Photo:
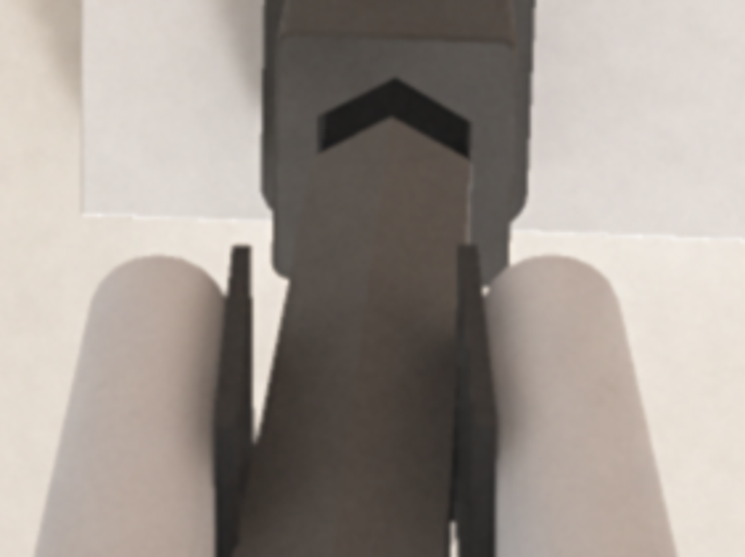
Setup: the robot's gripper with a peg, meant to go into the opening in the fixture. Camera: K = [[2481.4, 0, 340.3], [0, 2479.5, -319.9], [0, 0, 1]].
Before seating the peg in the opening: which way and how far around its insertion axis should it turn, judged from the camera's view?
clockwise 2°
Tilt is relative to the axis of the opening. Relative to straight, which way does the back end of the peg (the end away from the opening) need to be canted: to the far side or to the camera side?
Camera side
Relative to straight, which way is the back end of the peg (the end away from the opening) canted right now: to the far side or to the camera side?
Far side
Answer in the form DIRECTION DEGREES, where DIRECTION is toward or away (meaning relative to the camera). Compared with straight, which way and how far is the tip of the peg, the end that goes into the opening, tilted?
toward 5
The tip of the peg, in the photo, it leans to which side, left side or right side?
right
